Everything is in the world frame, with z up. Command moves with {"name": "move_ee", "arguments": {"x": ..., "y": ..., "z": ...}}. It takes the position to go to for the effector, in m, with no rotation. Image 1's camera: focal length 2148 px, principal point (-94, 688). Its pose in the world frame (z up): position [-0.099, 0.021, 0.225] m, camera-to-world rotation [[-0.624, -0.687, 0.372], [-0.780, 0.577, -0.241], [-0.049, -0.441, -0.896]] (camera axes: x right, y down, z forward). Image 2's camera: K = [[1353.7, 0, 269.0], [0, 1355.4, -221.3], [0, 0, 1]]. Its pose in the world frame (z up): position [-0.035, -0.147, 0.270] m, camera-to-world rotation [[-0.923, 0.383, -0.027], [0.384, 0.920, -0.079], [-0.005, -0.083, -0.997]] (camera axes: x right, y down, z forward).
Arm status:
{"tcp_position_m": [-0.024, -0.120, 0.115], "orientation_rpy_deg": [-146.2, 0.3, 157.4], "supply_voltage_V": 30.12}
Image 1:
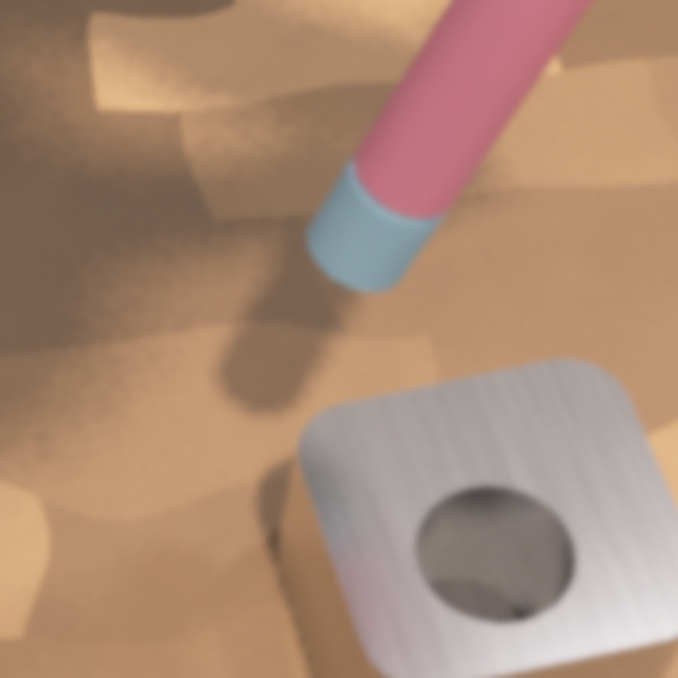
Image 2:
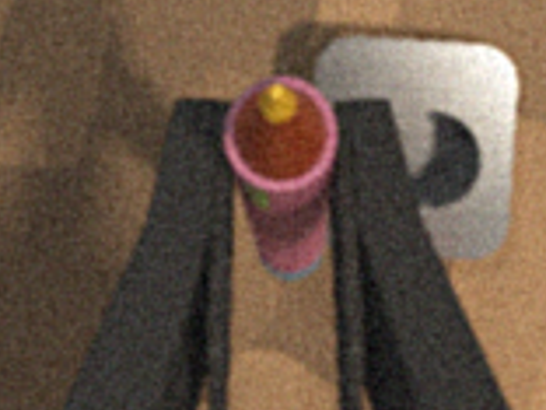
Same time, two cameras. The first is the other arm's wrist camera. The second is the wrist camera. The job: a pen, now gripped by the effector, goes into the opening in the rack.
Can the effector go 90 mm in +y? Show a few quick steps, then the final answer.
Now at [-0.024, -0.120, 0.115]
Move by [0.000, 0.090, 0.000]
x: -0.024 + 0.000 = -0.024
y: -0.120 + 0.090 = -0.030
z: 0.115 + 0.000 = 0.115
Answer: {"name": "move_ee", "arguments": {"x": -0.024, "y": -0.030, "z": 0.115}}

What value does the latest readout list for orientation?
[-146.2, 0.3, 157.4]

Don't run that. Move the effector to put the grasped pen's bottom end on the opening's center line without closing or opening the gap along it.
{"name": "move_ee", "arguments": {"x": -0.052, "y": -0.119, "z": 0.115}}
